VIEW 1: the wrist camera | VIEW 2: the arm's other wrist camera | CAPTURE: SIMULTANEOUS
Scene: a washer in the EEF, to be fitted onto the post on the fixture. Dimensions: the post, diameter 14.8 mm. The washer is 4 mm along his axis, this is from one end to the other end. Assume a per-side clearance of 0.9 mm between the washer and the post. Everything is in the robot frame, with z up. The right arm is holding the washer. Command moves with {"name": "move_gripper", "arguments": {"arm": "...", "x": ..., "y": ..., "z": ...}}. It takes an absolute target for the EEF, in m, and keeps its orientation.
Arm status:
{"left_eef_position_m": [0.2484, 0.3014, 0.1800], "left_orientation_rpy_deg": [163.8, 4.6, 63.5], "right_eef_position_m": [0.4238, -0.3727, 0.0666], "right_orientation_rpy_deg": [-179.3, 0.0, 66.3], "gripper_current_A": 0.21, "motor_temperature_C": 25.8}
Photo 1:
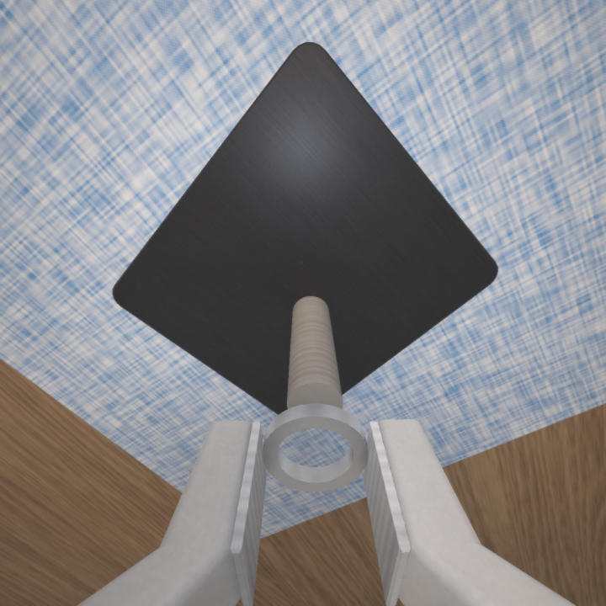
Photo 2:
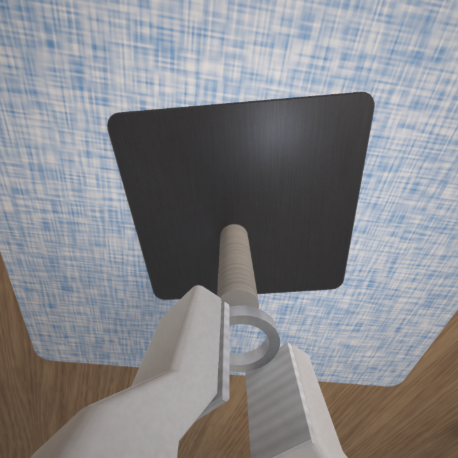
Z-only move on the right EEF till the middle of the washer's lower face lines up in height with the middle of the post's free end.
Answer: {"name": "move_gripper", "arguments": {"arm": "right", "x": 0.4238, "y": -0.3727, "z": 0.0546}}
